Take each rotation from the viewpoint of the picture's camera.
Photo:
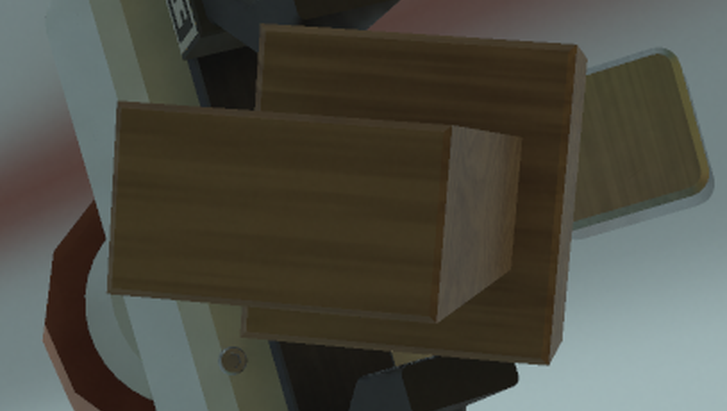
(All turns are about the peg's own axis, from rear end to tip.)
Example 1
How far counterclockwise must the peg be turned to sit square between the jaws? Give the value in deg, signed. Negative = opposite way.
+21
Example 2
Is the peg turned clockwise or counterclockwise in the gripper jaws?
Clockwise
